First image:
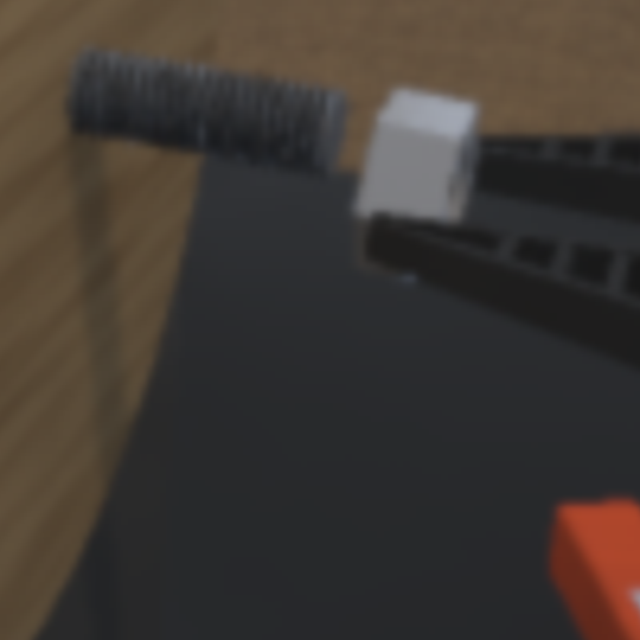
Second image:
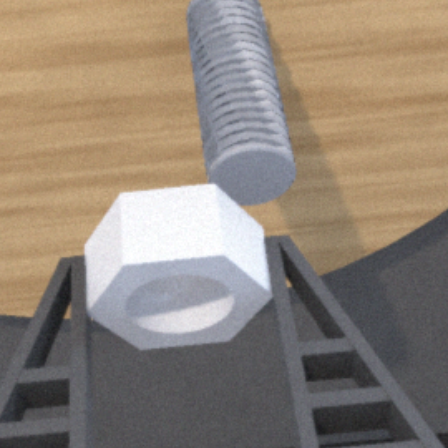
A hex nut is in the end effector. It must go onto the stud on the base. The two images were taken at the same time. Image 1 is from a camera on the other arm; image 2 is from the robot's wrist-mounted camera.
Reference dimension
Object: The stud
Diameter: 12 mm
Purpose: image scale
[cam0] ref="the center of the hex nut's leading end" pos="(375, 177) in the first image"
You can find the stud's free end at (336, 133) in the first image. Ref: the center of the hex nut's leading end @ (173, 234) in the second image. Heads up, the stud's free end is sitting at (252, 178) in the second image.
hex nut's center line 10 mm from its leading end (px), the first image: (456, 195)
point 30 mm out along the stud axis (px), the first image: (570, 175)
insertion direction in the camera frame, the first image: [-0.92, -0.17, 0.35]
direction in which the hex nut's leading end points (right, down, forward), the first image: [-0.92, -0.22, 0.33]
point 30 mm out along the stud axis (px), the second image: (288, 385)
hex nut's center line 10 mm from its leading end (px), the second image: (179, 303)
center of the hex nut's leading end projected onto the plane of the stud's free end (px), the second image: (168, 187)
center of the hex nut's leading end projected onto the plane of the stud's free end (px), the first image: (313, 166)
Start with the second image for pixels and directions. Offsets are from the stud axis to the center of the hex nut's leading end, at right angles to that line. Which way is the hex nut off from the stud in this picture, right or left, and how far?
Left, 10.9 mm
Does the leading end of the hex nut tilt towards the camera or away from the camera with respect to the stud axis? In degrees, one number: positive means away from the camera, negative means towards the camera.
-3
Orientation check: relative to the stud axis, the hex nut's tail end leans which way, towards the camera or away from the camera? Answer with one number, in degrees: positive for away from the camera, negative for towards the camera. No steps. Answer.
3
